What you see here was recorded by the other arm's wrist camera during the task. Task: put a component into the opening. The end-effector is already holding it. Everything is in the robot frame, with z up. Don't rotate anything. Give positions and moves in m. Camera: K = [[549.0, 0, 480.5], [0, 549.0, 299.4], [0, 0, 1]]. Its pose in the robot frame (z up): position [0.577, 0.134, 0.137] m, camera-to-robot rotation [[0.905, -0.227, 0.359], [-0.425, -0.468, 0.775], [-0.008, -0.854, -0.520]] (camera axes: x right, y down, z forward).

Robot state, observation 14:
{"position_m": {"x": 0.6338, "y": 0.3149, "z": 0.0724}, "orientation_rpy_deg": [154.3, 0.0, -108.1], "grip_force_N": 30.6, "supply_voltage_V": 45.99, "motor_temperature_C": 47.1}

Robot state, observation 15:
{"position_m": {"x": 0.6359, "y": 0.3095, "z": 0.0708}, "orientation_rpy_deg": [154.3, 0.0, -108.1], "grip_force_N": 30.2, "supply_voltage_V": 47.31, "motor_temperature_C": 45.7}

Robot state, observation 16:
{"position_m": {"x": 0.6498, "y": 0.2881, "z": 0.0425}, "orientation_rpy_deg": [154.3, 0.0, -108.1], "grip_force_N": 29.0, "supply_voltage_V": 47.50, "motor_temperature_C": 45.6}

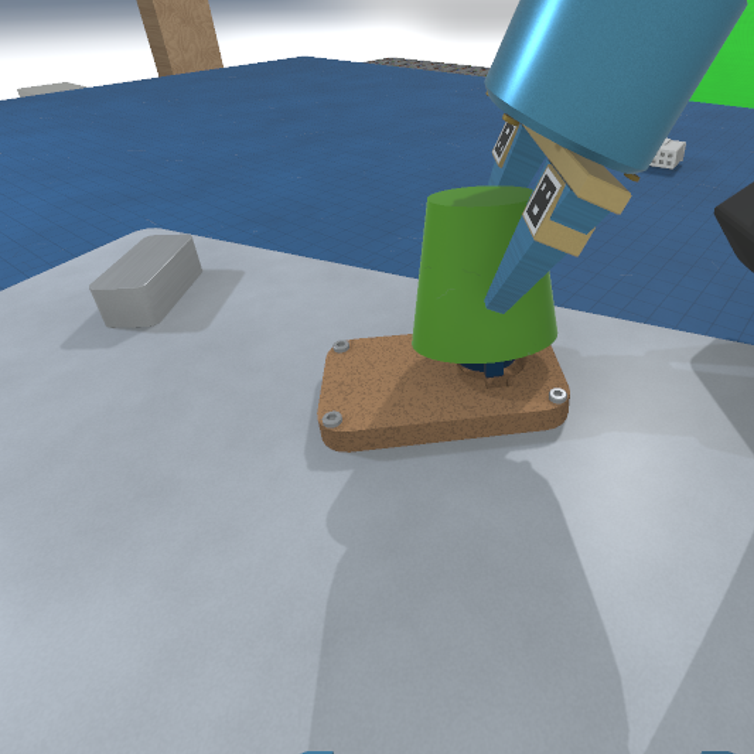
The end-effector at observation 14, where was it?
{"x": 0.6338, "y": 0.3149, "z": 0.0724}
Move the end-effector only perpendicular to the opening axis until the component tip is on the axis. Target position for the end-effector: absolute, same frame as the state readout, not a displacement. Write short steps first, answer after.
Now at {"x": 0.6498, "y": 0.2881, "z": 0.0425}
Move by {"x": 0.0029, "y": 0.0010, "z": 0.0000}
x: 0.6498 + 0.0029 = 0.6527
y: 0.2881 + 0.0010 = 0.2891
z: 0.0425 + 0.0000 = 0.0425
Final answer: {"x": 0.6527, "y": 0.2891, "z": 0.0425}
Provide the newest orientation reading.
[154.3, 0.0, -108.1]
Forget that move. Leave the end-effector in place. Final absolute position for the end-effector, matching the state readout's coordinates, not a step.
{"x": 0.6498, "y": 0.2881, "z": 0.0425}
